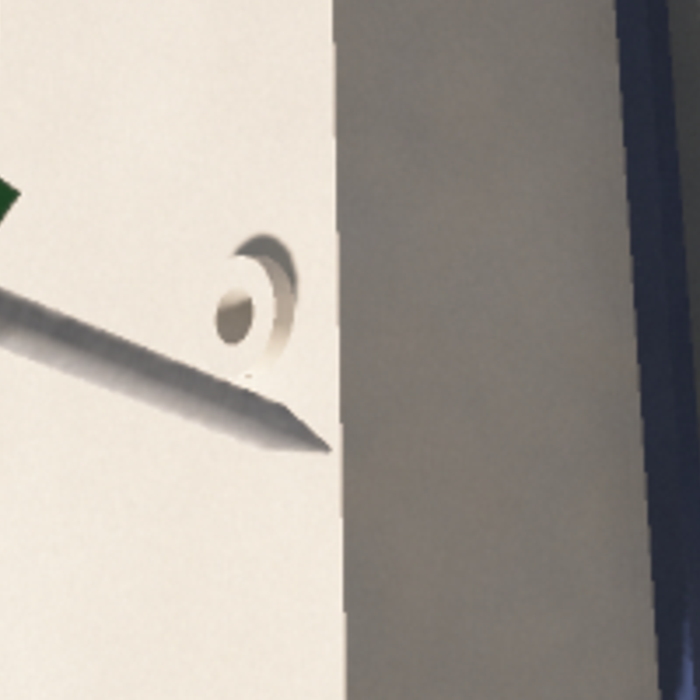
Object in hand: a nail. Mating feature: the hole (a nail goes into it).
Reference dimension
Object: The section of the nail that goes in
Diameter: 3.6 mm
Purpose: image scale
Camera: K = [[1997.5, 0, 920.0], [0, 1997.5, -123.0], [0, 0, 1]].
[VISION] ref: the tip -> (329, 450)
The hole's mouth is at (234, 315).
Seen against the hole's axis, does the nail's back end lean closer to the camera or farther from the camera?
farther
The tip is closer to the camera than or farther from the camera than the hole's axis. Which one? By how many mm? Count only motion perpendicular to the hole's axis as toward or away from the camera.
22.6 mm closer
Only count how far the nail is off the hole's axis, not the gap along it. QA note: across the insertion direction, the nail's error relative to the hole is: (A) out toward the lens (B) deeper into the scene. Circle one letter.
A
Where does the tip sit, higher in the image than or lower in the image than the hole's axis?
lower
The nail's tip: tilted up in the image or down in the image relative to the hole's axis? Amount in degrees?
19° down
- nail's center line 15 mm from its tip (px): (161, 382)
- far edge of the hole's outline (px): (215, 316)
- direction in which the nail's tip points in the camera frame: [0.61, 0.50, 0.62]
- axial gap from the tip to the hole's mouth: 8.5 mm
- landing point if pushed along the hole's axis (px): (413, 448)
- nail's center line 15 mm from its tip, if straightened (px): (160, 456)
